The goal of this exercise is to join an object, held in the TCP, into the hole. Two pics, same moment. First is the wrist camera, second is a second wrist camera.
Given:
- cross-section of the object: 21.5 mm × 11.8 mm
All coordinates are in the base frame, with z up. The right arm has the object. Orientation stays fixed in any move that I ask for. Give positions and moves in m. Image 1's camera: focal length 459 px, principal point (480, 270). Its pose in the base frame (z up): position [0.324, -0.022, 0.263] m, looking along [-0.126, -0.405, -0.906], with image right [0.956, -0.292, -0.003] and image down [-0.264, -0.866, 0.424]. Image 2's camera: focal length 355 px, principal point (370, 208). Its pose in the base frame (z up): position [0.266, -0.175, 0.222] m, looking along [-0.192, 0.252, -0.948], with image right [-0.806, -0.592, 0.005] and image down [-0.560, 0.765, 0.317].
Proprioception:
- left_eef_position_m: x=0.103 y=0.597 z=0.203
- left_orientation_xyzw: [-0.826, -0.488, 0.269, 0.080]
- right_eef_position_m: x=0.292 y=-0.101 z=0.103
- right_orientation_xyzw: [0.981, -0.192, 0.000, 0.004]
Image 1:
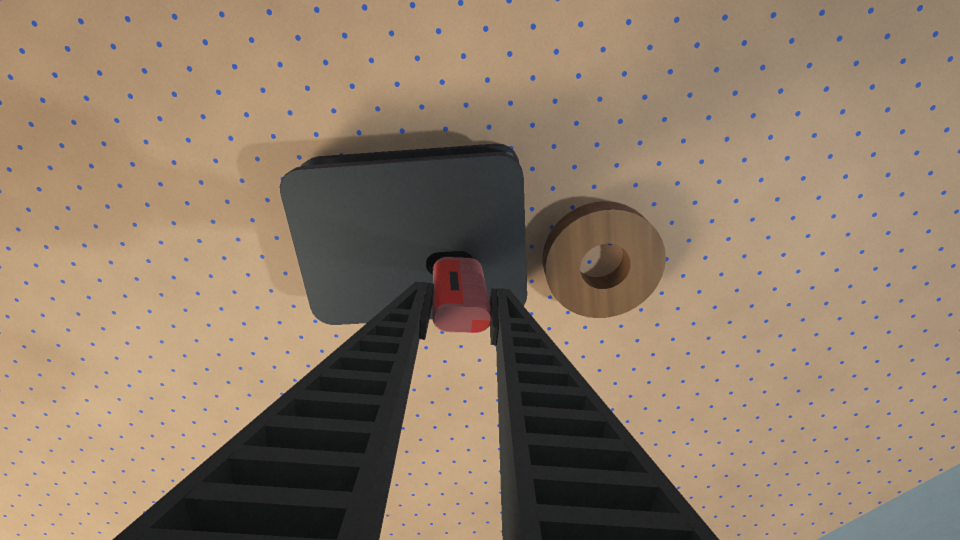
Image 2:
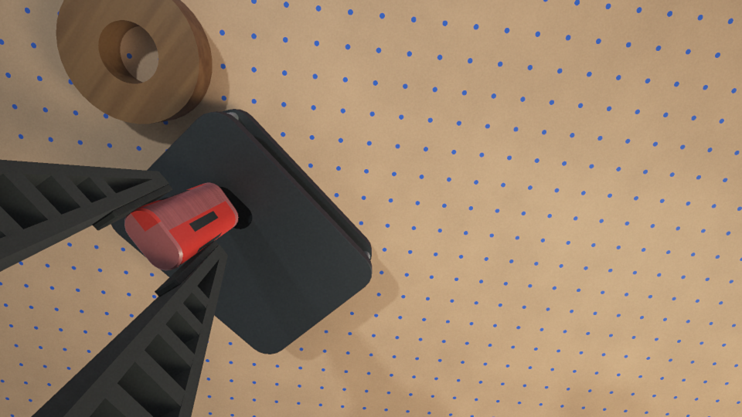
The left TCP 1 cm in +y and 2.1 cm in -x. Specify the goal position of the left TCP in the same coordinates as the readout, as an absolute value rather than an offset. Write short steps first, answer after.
Now at x=0.103 y=0.597 z=0.203
Move by x=-0.021 y=0.010 z=0.000
x: 0.103 - 0.021 = 0.082
y: 0.597 + 0.010 = 0.607
z: 0.203 + 0.000 = 0.203
=> x=0.082 y=0.607 z=0.203

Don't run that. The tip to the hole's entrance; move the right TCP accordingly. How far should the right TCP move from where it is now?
x=-0.004 y=0.001 z=-0.006
